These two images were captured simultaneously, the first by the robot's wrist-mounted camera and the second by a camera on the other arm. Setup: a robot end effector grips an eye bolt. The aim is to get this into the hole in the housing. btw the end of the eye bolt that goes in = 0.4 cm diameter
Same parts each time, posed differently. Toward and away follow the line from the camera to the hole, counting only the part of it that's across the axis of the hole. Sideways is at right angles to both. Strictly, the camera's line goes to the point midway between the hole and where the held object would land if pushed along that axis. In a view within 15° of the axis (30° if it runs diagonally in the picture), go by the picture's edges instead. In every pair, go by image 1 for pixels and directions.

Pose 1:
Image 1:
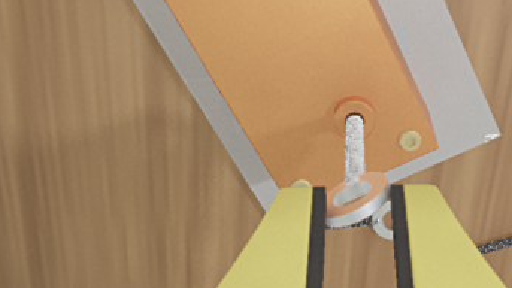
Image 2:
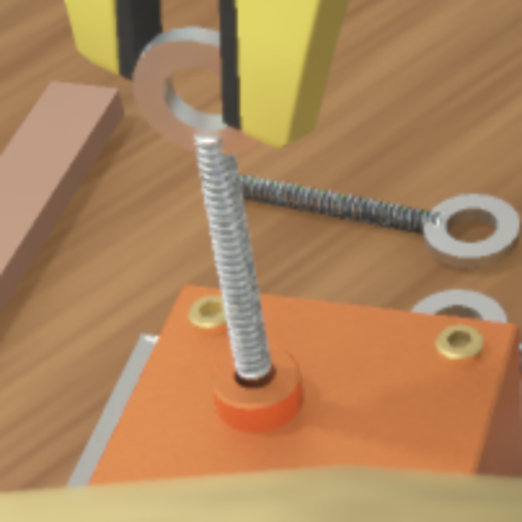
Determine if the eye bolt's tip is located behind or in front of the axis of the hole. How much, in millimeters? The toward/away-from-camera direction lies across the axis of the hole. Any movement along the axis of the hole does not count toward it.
0.0 mm
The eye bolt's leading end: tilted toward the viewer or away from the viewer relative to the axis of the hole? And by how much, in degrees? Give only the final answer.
0°
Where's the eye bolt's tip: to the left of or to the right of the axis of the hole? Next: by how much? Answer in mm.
0.0 mm
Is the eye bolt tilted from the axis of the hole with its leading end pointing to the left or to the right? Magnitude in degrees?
0°
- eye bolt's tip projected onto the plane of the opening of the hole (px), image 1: [354, 121]

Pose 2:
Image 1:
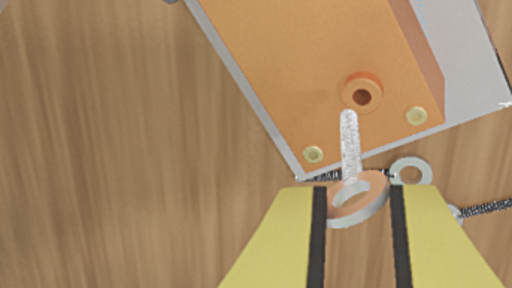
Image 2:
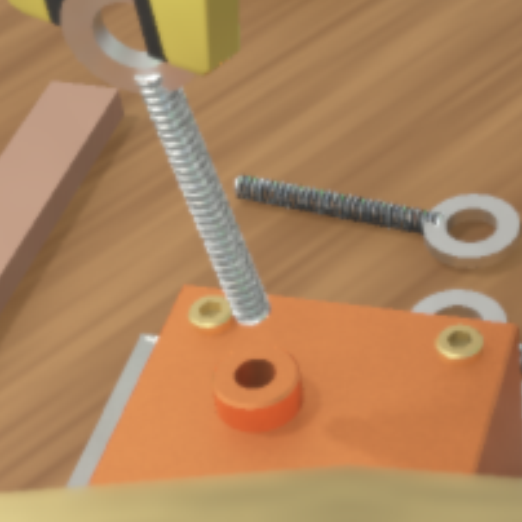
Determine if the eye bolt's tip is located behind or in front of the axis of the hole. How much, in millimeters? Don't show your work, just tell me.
in front, 0.1 mm
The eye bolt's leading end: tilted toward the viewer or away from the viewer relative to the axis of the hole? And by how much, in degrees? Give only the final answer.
away, 7°
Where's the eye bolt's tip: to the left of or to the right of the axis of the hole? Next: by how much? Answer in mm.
left, 2.2 mm
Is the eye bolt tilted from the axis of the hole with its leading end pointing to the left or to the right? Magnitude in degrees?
left, 7°
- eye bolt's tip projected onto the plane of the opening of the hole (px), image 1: [353, 95]

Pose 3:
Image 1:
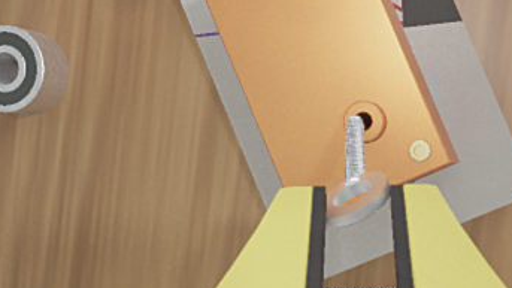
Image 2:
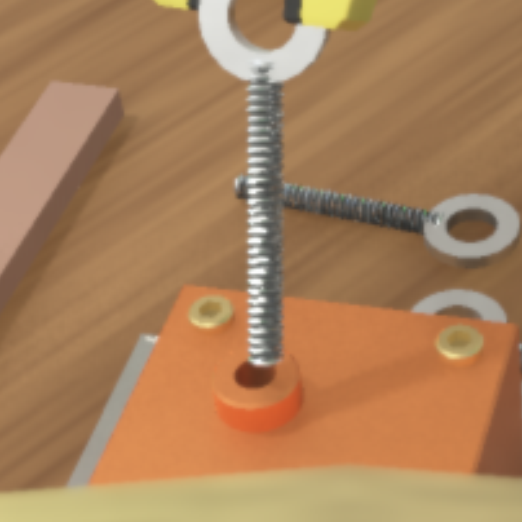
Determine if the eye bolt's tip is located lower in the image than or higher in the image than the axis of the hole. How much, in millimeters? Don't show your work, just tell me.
lower, 0.5 mm
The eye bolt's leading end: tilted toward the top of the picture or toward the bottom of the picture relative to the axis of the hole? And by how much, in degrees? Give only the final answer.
up, 24°
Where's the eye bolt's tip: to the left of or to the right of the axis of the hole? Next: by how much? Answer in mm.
left, 1.5 mm
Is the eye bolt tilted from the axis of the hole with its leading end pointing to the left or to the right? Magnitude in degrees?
left, 12°
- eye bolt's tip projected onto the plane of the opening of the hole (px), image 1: [356, 123]

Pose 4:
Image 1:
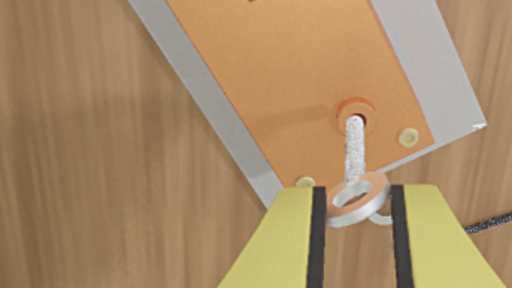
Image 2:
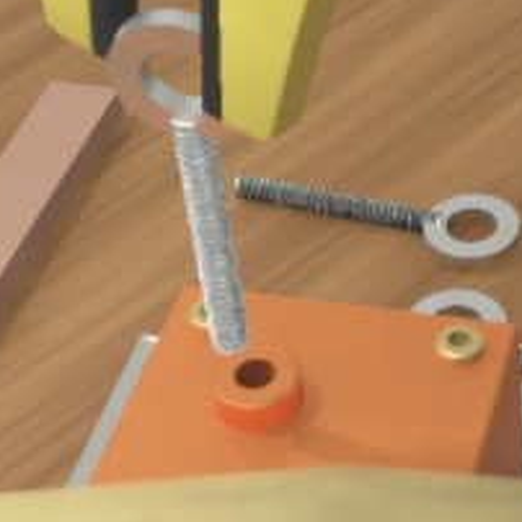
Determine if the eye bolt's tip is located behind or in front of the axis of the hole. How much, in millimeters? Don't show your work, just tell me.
in front, 3.6 mm
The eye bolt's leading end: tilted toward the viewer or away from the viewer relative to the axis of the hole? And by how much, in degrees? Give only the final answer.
away, 4°
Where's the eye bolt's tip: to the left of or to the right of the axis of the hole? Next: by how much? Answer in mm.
left, 0.7 mm
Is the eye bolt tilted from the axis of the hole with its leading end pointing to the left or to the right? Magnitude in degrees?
right, 4°
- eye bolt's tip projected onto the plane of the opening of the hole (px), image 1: [352, 108]

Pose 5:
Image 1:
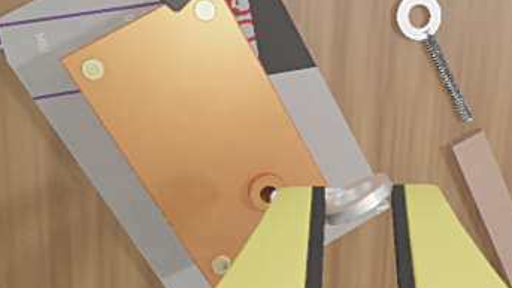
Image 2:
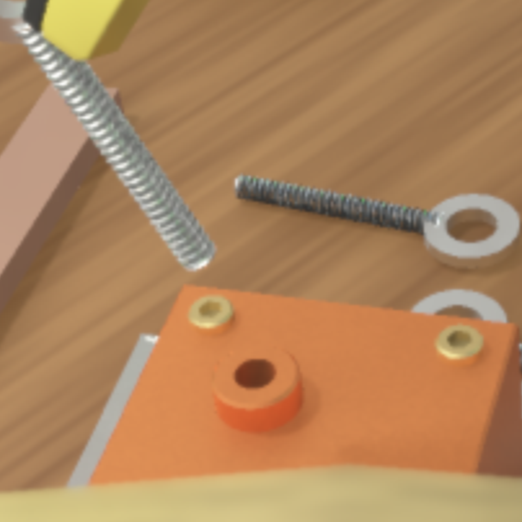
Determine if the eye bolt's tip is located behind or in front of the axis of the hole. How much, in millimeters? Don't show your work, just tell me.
in front, 4.1 mm
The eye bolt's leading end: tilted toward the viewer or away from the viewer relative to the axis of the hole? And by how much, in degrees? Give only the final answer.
away, 7°
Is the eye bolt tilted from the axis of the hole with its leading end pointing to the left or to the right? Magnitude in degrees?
left, 19°
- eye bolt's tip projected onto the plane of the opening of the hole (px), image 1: [267, 177]
